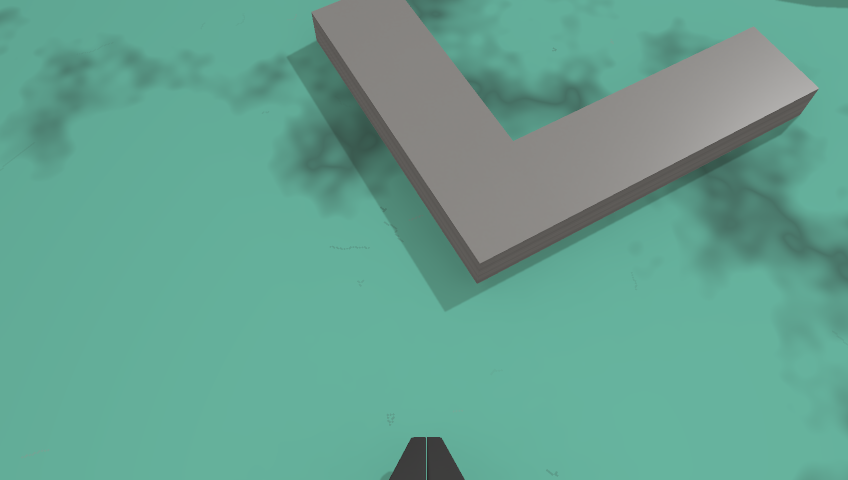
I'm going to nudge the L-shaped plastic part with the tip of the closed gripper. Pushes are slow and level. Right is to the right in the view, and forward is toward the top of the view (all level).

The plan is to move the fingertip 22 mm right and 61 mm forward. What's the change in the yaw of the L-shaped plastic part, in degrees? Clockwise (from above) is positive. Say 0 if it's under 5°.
0
